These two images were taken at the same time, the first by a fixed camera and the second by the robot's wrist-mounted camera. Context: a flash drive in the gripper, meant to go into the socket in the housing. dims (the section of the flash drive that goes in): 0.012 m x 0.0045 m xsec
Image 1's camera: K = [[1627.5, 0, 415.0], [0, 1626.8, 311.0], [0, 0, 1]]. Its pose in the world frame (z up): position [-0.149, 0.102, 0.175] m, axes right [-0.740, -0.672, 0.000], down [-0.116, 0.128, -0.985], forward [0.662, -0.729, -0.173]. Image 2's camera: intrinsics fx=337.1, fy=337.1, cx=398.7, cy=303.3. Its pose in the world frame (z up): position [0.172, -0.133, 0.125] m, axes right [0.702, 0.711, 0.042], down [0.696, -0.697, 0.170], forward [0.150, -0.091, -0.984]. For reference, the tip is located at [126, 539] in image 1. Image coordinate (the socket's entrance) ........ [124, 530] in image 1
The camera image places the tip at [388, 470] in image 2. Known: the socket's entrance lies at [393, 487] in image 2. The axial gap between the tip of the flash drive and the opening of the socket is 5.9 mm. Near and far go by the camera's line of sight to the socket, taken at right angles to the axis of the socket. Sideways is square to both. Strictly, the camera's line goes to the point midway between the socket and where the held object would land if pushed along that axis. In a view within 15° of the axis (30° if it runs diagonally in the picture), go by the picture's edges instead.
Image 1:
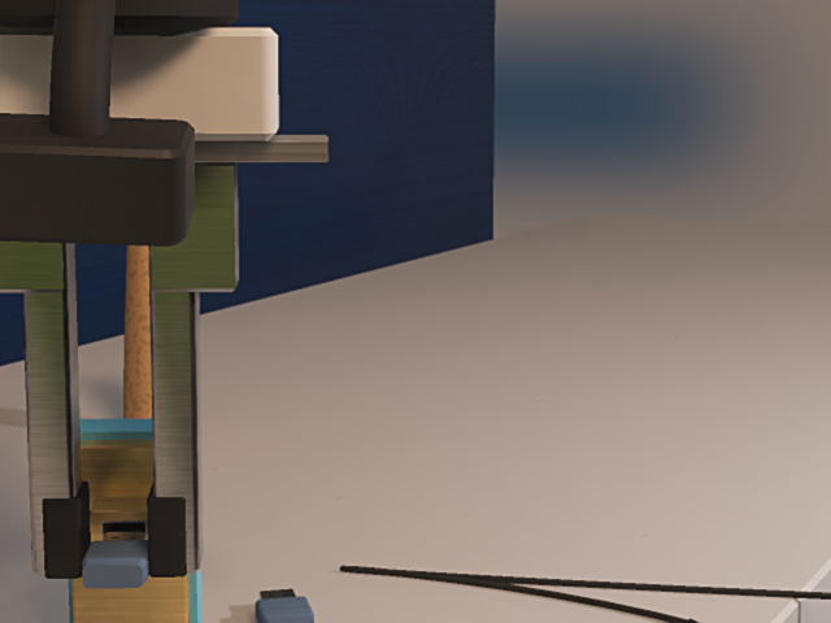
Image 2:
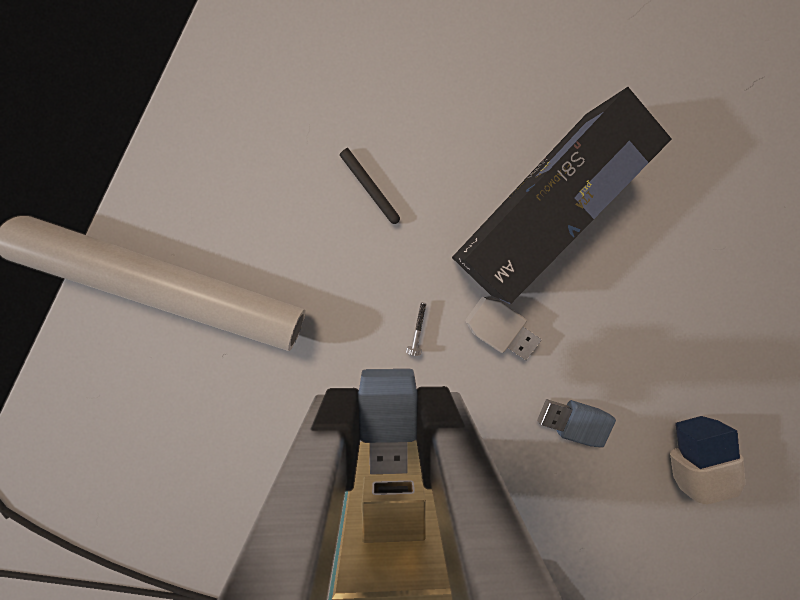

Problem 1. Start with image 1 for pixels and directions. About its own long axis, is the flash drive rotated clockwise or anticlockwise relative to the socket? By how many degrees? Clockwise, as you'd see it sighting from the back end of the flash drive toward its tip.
0.3° clockwise

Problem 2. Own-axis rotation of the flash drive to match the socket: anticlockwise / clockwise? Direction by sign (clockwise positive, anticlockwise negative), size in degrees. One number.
-0.3

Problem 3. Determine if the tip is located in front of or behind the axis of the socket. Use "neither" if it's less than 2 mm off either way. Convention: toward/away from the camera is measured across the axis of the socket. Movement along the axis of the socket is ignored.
neither

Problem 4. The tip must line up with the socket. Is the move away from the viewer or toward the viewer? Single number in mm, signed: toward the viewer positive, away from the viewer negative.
0

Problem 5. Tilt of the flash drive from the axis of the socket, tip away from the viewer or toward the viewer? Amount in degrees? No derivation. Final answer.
0.0°

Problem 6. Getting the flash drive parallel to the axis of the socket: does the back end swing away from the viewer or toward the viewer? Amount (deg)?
0.0°
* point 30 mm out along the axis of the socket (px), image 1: [111, 563]
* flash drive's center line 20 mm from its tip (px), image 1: [118, 561]
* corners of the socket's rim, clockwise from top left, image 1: [102, 522], [145, 522], [145, 538], [103, 539]
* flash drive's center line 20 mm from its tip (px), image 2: [388, 413]
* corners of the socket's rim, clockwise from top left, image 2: [374, 482], [411, 481], [413, 492], [373, 493]
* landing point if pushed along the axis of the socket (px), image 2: [388, 486]
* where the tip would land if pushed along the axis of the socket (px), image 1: [129, 533]
